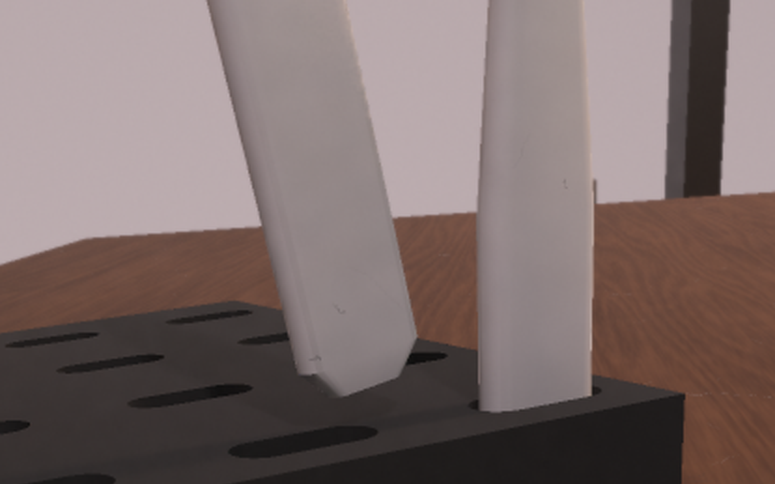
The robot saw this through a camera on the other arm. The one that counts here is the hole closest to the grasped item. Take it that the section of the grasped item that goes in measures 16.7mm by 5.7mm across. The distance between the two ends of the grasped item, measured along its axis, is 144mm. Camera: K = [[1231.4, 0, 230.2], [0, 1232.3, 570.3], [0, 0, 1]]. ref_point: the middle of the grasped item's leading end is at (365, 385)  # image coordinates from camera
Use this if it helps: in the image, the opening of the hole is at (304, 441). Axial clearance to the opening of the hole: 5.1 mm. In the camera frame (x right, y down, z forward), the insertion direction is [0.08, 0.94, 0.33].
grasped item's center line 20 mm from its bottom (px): (328, 226)
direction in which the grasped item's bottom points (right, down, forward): [0.25, 0.92, 0.31]
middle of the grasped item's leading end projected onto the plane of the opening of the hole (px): (366, 425)

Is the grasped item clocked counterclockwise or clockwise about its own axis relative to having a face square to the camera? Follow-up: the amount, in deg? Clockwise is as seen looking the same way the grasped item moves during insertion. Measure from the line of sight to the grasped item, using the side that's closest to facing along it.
27° counterclockwise

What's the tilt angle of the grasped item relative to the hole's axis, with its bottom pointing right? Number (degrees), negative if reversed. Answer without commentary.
10

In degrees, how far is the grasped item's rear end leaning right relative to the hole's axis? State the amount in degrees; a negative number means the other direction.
-10

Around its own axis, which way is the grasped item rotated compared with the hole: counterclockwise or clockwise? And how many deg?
0°

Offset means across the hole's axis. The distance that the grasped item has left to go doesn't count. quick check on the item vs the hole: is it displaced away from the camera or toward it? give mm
away from the camera, 7 mm

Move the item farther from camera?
No
